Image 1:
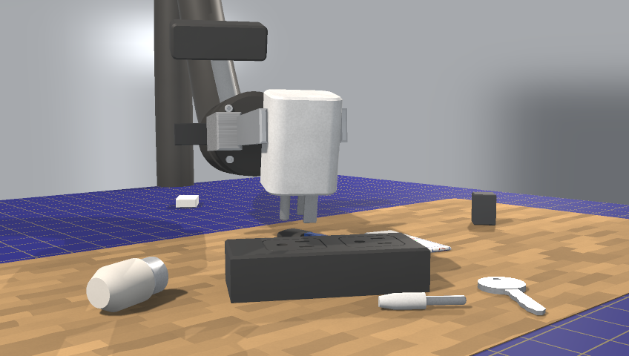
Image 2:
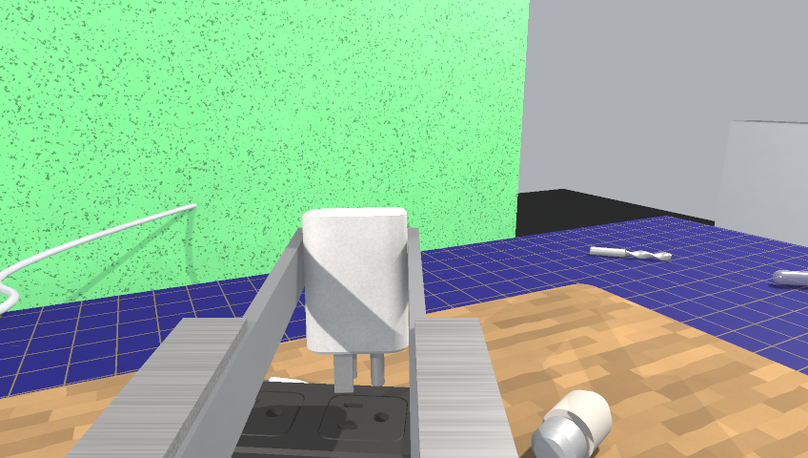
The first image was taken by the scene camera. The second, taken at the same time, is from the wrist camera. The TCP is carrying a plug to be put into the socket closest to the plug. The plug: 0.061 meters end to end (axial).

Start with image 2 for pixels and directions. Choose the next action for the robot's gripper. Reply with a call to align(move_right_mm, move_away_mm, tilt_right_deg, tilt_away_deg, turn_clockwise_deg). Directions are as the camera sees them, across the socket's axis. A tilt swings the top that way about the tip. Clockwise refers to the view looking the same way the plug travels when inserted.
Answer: align(1.1, -0.2, 1, -9, 4)
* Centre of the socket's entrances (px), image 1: (294, 244)
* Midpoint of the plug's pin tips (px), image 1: (296, 218)
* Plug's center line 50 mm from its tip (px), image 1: (301, 116)
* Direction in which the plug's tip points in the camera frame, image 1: [-0.06, 0.97, 0.24]
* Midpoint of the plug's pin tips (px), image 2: (361, 384)
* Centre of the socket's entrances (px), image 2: (364, 416)
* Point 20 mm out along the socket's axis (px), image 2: (363, 365)
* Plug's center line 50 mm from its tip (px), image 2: (357, 242)
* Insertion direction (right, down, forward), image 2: [0.00, 0.97, 0.25]
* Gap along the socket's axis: 12.4 mm
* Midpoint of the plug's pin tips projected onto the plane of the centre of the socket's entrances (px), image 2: (361, 416)
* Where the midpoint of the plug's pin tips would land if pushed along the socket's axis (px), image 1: (296, 244)
